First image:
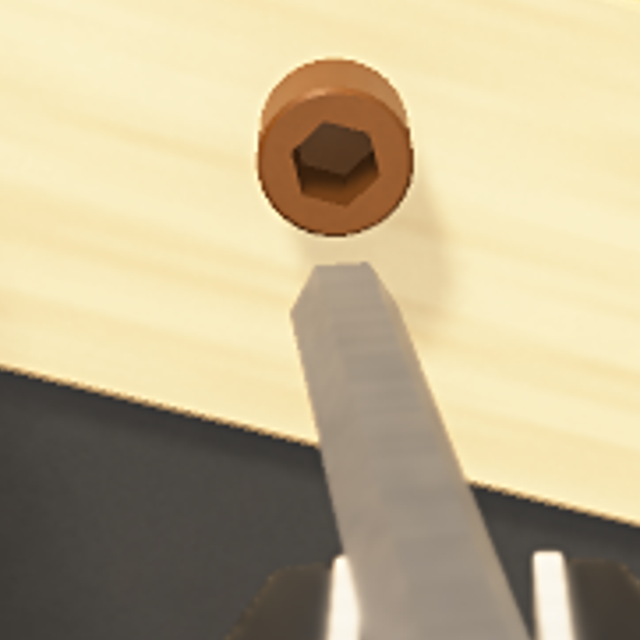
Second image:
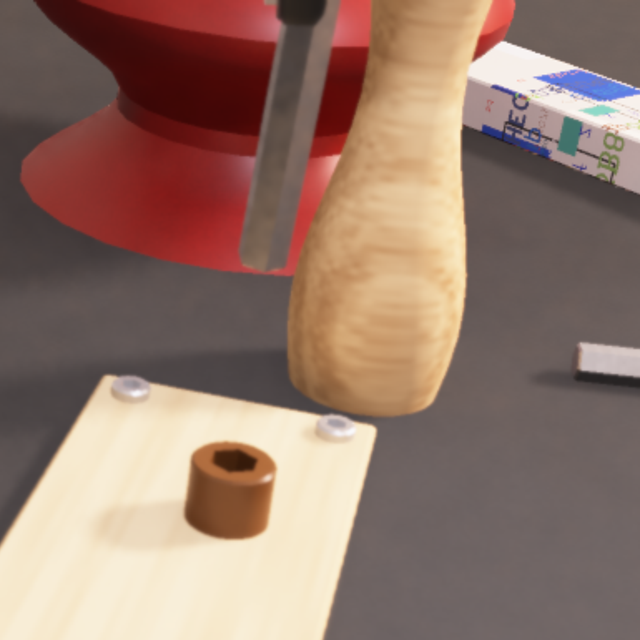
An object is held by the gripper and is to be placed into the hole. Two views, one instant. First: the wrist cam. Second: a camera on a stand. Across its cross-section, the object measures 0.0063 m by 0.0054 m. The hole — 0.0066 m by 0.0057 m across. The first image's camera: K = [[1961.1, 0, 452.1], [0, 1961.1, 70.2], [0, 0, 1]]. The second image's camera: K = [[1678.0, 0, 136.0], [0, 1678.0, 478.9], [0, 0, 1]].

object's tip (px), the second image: (261, 261)
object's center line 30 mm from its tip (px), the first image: (414, 537)
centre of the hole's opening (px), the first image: (335, 164)
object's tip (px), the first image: (342, 306)
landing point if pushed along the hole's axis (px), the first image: (336, 164)
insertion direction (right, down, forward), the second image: [-0.09, 0.86, 0.50]
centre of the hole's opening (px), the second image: (234, 460)
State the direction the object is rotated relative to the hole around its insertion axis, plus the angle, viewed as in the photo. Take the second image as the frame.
counterclockwise, 18°
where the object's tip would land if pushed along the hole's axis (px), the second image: (234, 460)
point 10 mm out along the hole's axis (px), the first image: (337, 209)
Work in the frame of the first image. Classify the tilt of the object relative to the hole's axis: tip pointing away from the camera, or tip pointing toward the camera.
away
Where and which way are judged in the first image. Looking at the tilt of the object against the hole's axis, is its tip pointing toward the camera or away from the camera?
away
